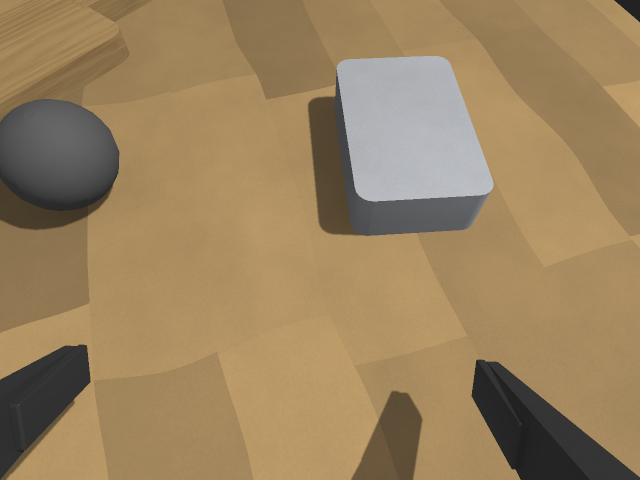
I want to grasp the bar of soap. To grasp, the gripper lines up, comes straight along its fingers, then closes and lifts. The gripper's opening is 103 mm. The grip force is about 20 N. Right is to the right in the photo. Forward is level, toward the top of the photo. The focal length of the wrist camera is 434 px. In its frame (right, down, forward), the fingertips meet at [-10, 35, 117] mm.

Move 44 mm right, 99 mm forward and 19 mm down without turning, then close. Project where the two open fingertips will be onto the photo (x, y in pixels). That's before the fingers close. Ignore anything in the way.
[278, 143] and [521, 151]

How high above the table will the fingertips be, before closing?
10 mm

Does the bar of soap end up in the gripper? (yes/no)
yes

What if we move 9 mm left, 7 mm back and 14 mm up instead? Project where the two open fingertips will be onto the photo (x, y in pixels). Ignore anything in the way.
[18, 375] and [460, 392]

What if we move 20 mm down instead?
[118, 382] and [452, 394]

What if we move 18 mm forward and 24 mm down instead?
[135, 328] and [441, 339]
